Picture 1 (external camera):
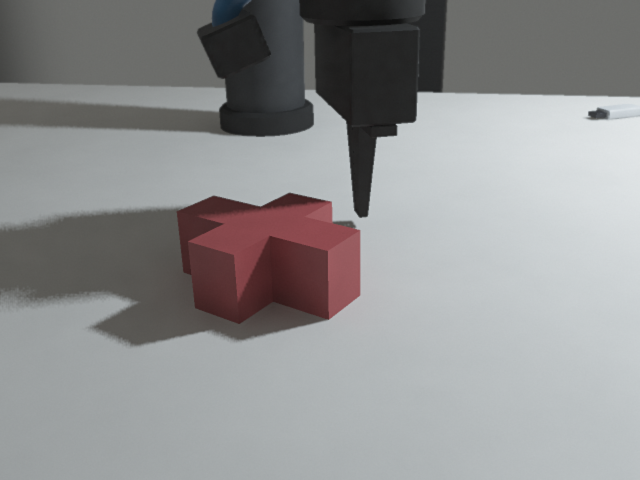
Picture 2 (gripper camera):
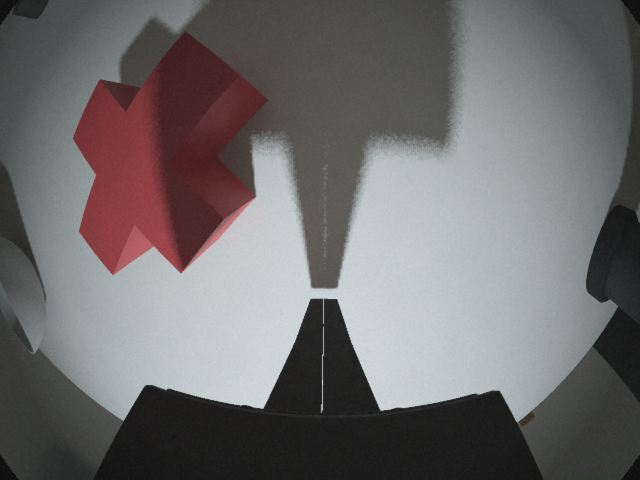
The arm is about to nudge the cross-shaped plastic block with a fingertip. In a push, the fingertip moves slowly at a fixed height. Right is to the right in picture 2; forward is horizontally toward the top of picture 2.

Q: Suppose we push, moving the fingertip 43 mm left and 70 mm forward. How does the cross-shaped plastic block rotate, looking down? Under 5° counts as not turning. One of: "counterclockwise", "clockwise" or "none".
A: counterclockwise

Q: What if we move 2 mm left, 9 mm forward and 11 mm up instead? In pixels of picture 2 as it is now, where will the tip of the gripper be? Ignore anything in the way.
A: (319, 301)
